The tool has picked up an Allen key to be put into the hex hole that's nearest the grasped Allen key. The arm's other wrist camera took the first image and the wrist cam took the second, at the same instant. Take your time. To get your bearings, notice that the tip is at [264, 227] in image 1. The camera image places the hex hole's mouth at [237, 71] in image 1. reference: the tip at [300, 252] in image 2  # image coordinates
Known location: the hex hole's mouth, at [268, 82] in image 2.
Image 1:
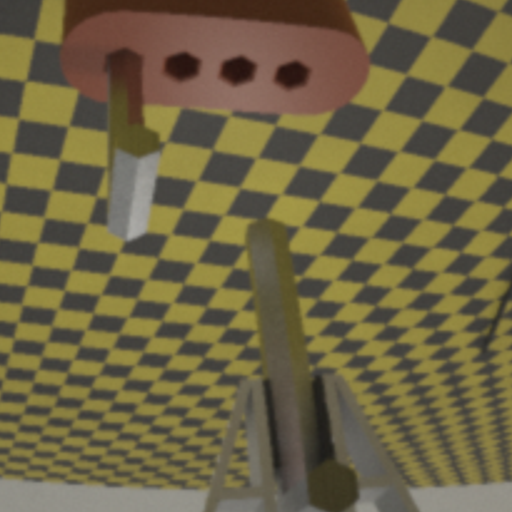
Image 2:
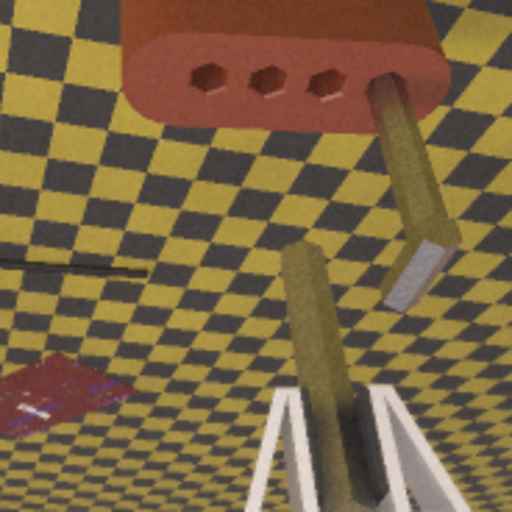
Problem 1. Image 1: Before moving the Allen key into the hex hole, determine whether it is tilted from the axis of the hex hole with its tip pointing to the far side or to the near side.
Near side
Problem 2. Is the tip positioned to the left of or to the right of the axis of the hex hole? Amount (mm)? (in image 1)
Left, 0.6 mm
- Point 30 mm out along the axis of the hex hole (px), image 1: [259, 179]
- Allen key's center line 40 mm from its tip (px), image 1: [297, 460]
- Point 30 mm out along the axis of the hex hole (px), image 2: [288, 200]
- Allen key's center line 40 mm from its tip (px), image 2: [342, 485]
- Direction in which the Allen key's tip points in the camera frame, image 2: [0.01, -0.74, 0.67]
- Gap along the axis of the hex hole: 40.9 mm
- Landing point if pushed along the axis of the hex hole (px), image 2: [271, 82]
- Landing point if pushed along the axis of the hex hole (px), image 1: [234, 71]
